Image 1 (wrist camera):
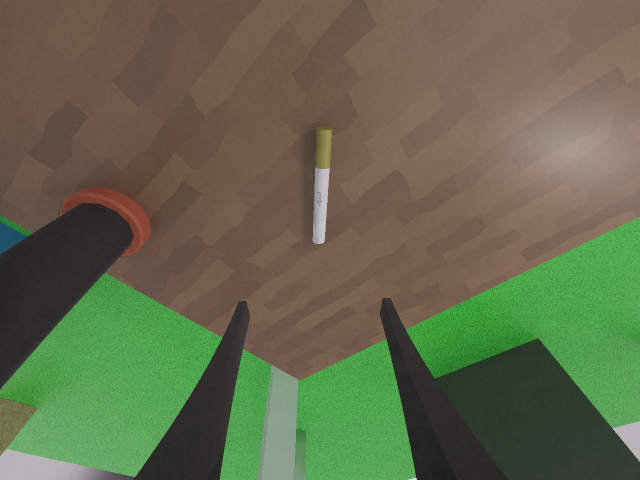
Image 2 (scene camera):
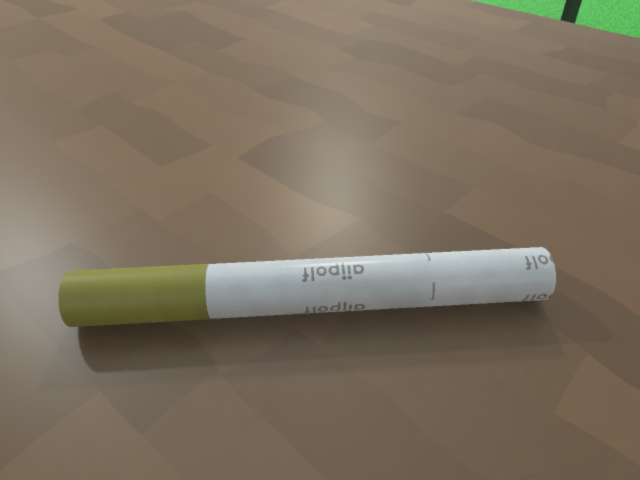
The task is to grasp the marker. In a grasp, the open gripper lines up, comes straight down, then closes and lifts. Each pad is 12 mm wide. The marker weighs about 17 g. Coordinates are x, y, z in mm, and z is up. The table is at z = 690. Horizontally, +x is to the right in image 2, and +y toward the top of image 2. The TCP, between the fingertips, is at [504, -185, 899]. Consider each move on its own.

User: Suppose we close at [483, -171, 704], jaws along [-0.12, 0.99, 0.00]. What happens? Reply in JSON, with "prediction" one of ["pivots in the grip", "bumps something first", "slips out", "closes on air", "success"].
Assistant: {"prediction": "slips out"}

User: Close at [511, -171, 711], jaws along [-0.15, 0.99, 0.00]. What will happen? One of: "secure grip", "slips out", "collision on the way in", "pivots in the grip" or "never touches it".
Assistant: never touches it

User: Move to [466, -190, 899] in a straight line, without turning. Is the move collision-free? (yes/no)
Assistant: yes

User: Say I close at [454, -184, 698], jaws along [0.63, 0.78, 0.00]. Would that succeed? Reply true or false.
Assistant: false

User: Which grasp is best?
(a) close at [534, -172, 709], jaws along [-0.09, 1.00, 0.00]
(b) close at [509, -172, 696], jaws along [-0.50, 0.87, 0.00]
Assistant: (b)

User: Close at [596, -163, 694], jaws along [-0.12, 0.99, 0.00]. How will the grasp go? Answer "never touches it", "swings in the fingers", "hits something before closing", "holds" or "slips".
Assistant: holds
